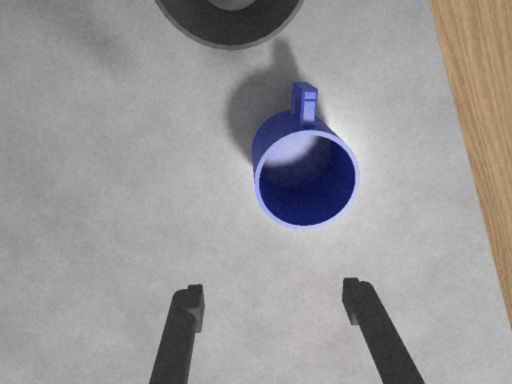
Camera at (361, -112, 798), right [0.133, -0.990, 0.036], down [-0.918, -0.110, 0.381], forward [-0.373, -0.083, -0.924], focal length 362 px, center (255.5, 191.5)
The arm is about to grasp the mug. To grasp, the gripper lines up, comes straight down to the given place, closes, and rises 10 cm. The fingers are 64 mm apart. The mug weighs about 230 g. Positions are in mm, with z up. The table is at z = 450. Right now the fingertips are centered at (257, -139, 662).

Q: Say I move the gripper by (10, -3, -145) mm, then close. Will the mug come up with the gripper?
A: Yes.

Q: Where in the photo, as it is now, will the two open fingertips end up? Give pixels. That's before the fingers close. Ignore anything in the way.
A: (226, 172) and (303, 169)

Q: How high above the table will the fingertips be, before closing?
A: 67 mm
